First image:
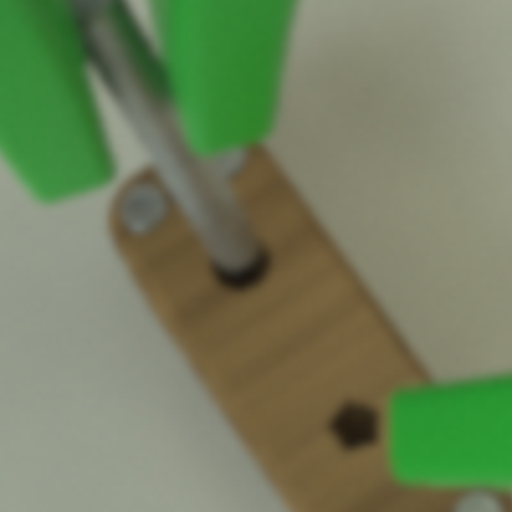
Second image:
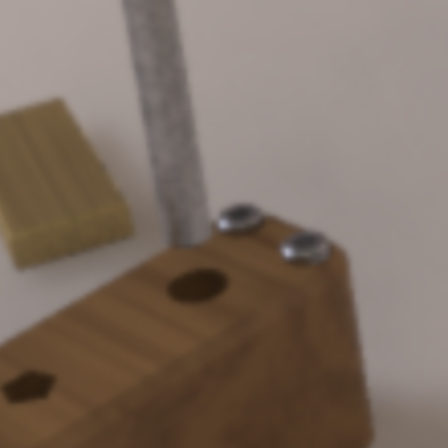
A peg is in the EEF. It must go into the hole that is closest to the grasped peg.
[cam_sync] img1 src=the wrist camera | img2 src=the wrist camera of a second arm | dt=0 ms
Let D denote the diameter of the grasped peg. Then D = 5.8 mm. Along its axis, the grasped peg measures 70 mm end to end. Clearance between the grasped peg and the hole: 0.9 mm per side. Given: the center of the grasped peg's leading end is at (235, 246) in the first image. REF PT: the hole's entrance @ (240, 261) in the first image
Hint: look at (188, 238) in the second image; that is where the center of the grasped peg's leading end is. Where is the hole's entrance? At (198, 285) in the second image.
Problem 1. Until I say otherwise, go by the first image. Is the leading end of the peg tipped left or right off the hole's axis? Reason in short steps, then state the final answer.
Leading end at (235, 246)
50 mm back along its center line: (138, 83)
If it were straight, that would be at (183, 91)
The difference has a component of 39.7 px left
At about 10.66 px/mm, that's 39.7 / 10.66 = 3.7 mm
Its top leans asin(3.7 / 50) = 4° that way, so its leading end points right
=> Right
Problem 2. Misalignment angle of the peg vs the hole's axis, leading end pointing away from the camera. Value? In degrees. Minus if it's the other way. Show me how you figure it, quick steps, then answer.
Leading end at (235, 246)
50 mm back along its center line: (138, 83)
If it were straight, that would be at (183, 91)
The difference has a component of 23.3 px away from the camera
At about 9.76 px/mm, that's 23.3 / 9.76 = 2.4 mm
Its top leans asin(2.4 / 50) = 3° that way, so its leading end points towards the camera
=> -3
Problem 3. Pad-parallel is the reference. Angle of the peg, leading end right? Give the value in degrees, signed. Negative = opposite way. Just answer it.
+7
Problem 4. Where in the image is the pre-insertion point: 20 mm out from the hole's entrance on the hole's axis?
(223, 211)
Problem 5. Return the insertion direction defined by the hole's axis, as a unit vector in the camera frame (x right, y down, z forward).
[0.06, 0.23, 0.97]
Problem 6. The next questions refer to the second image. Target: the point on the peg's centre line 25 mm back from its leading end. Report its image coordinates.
(154, 35)
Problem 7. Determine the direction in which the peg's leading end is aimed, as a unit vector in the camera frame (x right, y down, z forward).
[0.12, 0.90, 0.41]
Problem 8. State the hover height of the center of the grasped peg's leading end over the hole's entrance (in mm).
6.5 mm
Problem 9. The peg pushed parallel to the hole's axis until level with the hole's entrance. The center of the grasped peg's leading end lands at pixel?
(197, 286)
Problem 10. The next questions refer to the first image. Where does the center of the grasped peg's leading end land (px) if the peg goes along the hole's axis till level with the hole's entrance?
(240, 262)
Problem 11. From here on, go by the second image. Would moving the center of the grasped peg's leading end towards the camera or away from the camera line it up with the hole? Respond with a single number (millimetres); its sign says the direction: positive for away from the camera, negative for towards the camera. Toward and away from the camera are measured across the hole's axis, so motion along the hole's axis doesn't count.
0.0
